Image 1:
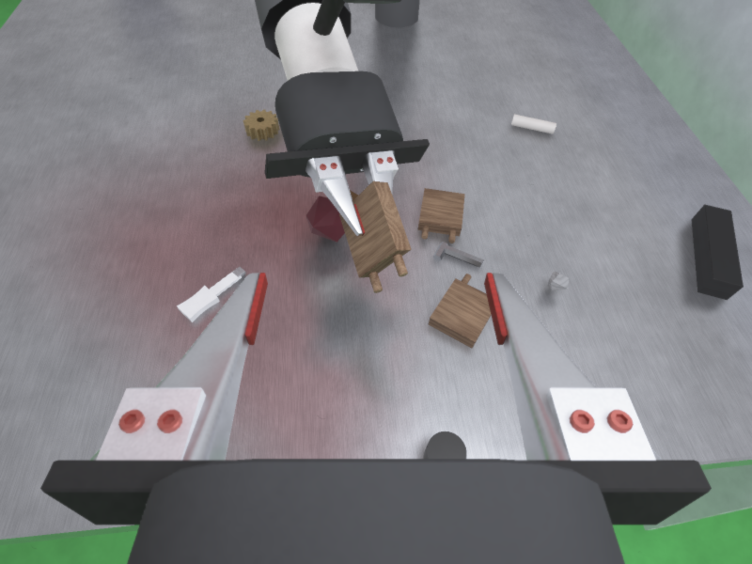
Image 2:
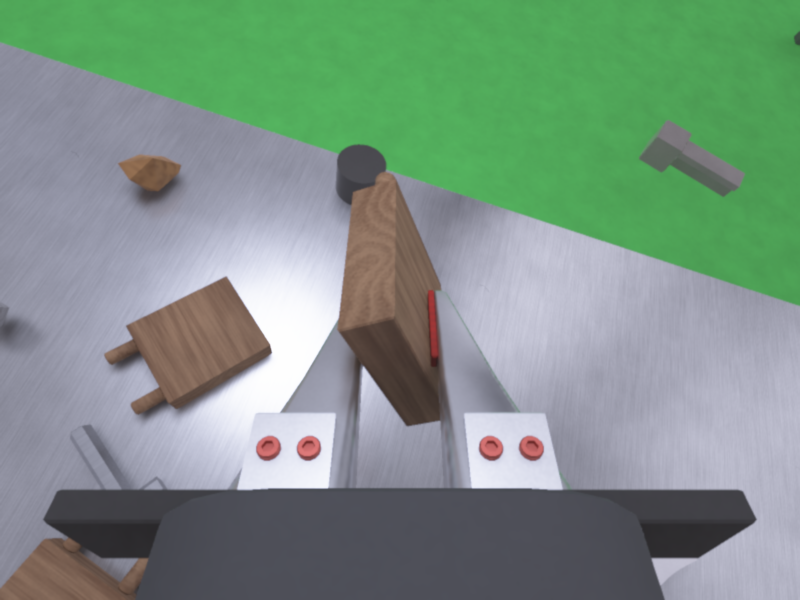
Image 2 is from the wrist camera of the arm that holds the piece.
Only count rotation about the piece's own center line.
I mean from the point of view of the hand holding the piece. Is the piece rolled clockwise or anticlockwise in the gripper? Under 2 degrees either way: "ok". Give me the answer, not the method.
Anticlockwise
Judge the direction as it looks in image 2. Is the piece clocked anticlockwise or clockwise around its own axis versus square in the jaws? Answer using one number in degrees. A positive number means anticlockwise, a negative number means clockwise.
20
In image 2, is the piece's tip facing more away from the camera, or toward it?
Away
